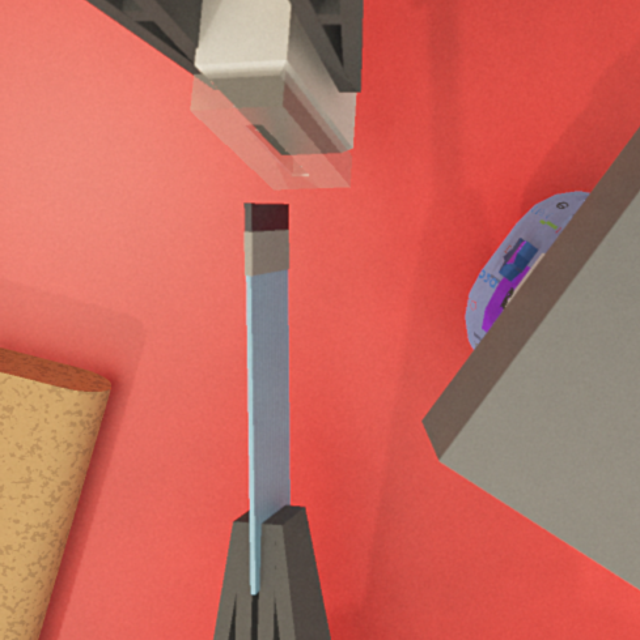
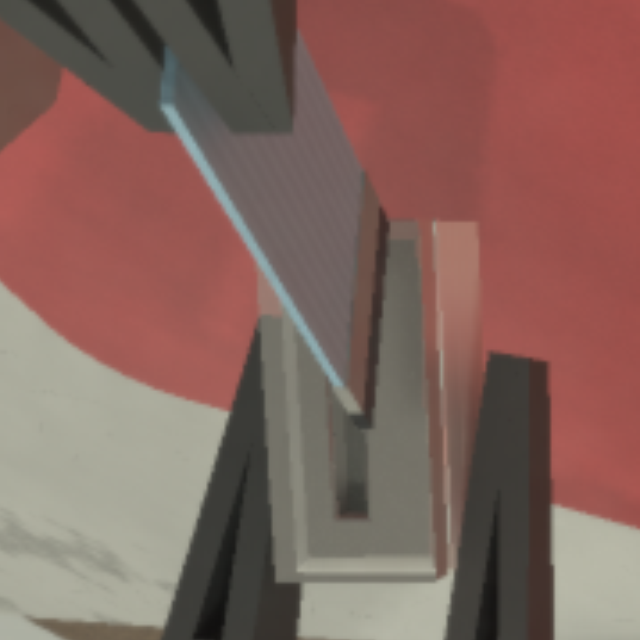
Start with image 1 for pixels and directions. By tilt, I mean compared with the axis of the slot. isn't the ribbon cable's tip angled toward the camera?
yes

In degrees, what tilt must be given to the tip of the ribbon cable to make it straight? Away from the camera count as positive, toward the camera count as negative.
+20°

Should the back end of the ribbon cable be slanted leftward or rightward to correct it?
It should be slanted leftward.

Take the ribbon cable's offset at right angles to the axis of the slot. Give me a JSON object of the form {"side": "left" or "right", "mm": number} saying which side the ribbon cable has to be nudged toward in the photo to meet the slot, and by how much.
{"side": "right", "mm": 1}

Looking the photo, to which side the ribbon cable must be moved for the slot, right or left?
Right

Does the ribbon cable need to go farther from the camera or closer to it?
Closer to the camera, by 7 mm.
